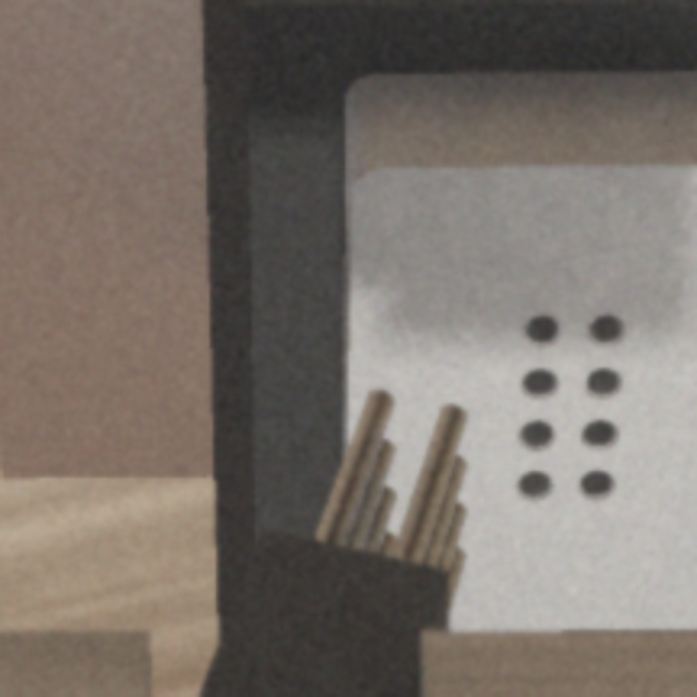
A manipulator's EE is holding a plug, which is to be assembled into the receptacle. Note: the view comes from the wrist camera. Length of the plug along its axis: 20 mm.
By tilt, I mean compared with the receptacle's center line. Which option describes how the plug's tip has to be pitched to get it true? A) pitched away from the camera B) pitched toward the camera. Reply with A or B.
A
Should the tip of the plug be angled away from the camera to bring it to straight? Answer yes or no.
yes
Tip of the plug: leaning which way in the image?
Right
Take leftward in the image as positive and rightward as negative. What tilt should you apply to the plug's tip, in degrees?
19.2°
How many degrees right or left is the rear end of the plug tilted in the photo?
19.2° left.
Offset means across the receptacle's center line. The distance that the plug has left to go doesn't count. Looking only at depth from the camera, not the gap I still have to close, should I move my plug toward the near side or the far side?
Toward the far side.
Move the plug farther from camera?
Yes
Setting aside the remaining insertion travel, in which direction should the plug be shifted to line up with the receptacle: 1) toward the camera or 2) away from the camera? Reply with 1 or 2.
2
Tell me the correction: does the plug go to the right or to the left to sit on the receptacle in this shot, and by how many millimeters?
To the right, 5.9 millimeters
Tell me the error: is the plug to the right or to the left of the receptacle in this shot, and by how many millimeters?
To the left, 5.9 millimeters
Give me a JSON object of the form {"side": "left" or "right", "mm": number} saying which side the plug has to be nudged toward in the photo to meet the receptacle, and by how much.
{"side": "right", "mm": 5.9}
